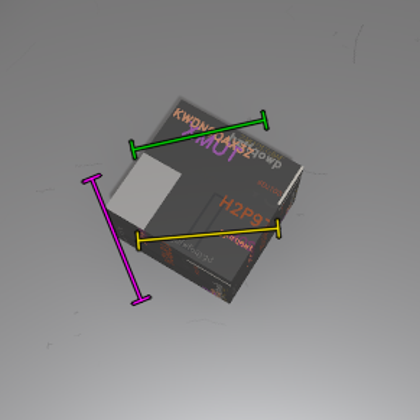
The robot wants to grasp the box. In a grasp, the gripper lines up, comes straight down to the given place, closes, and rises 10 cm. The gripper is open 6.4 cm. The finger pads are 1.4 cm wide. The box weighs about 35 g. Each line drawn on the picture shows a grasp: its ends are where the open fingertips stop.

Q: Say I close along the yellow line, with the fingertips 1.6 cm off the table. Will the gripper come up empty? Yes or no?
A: Yes
